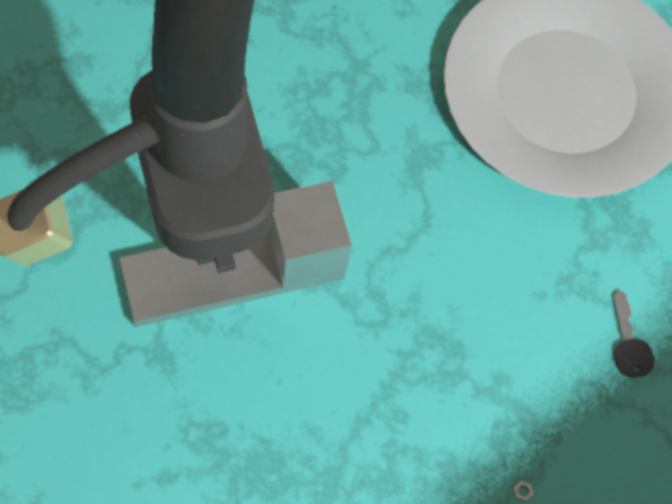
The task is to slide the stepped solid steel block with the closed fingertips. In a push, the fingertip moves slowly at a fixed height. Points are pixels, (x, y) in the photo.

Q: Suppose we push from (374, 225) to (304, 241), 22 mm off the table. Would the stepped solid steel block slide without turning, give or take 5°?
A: Yes
